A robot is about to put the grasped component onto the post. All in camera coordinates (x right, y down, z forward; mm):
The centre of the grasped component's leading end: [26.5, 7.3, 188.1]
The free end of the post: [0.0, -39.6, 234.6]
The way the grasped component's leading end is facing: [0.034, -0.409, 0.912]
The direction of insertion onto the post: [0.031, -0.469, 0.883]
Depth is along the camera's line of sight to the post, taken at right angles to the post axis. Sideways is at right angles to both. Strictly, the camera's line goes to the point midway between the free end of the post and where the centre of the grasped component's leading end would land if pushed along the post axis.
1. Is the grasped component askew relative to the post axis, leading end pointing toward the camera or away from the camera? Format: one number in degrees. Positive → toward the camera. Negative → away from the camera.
-4

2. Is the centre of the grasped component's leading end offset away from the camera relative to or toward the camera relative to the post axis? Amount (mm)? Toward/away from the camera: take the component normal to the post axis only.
away, 22 mm

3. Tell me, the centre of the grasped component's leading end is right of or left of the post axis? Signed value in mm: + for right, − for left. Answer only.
27
